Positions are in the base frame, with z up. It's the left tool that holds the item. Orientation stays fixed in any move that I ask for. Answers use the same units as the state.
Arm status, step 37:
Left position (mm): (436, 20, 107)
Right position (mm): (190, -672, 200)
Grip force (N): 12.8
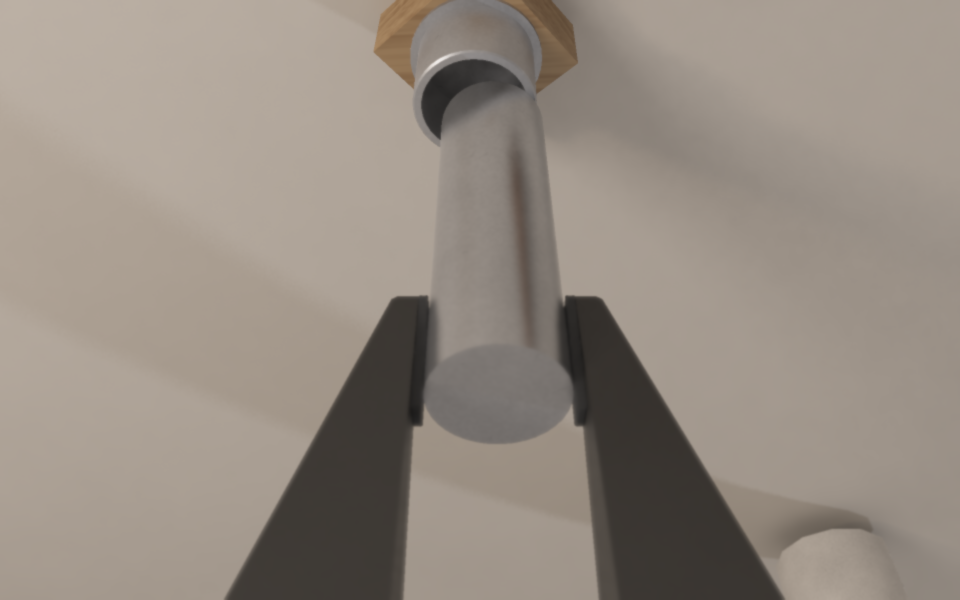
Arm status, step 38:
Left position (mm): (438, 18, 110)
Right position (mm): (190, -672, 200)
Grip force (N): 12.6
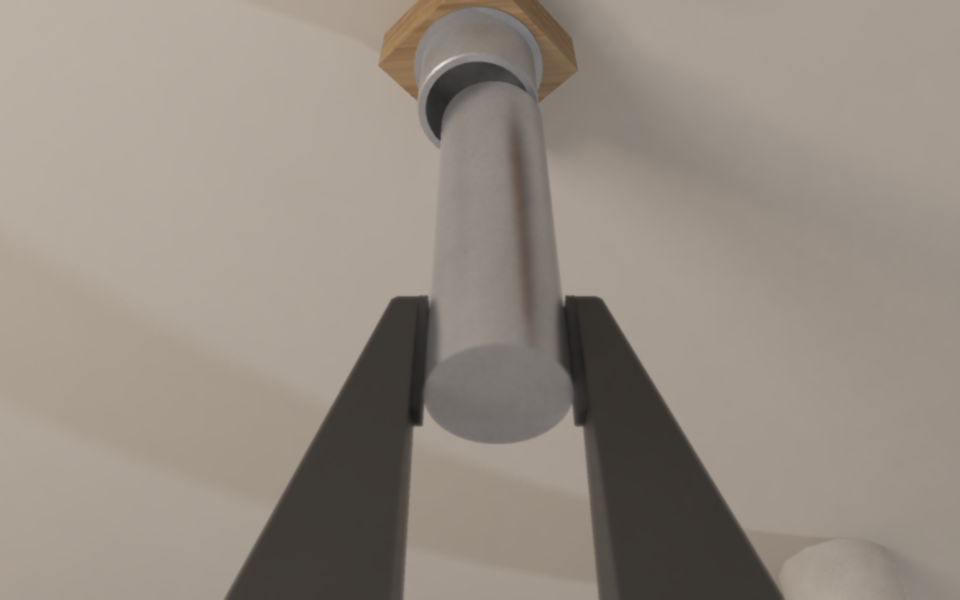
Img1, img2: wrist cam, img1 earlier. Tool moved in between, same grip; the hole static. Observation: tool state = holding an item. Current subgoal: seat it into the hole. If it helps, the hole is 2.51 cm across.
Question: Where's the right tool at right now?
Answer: (190, -672, 200)
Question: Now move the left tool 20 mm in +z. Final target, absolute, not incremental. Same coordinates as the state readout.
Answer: (438, 18, 130)
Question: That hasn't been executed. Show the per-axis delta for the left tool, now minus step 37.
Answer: (2, -2, 3)
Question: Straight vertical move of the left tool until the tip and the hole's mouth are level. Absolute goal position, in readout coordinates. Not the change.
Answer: (438, 18, 106)
